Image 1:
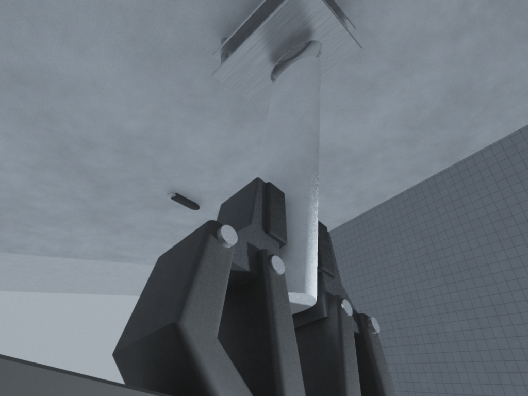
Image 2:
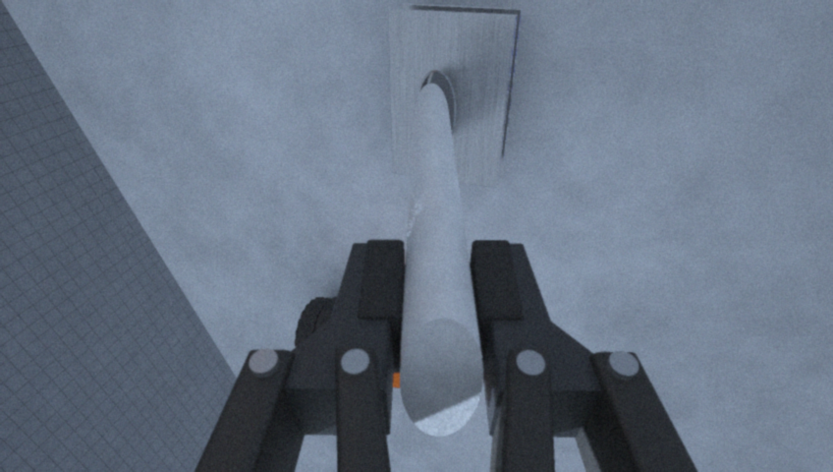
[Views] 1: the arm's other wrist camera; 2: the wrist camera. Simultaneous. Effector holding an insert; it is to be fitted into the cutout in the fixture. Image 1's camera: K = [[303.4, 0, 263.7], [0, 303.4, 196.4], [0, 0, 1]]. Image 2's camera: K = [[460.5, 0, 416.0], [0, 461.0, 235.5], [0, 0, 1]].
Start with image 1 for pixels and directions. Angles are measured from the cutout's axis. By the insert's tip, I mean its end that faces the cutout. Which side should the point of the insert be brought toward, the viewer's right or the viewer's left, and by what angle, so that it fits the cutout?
The viewer's left, 8°

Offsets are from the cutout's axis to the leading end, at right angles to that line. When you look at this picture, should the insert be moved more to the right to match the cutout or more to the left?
right

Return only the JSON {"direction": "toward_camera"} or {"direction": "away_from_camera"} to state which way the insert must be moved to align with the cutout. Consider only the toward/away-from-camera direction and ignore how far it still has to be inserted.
{"direction": "away_from_camera"}

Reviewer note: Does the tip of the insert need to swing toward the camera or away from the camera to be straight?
The tip needs to swing 14° toward the camera.

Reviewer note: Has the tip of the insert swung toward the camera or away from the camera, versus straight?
The tip has swung 14° away from the camera.
